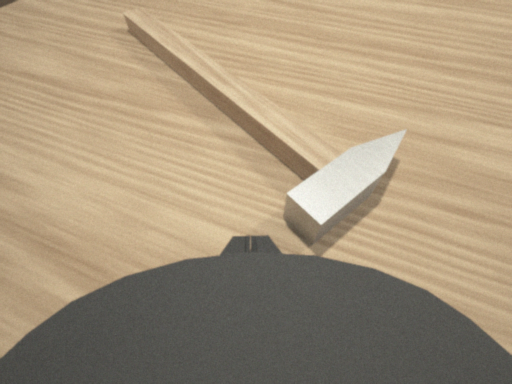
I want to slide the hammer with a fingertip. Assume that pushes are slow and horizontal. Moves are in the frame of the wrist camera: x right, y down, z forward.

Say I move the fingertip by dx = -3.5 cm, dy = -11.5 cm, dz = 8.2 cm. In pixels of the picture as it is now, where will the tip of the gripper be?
(207, 74)

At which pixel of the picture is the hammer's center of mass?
(313, 160)

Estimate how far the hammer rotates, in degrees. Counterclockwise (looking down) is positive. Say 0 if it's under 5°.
-9
